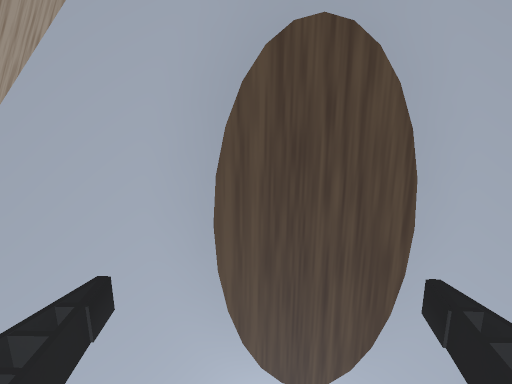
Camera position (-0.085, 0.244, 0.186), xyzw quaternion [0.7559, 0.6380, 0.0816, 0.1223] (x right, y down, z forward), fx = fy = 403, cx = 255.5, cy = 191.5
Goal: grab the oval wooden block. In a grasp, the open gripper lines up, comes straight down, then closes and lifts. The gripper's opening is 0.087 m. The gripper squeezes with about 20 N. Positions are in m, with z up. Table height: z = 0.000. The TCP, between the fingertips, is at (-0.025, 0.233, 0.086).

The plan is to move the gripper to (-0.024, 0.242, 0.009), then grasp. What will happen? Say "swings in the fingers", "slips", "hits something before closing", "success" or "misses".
hits something before closing
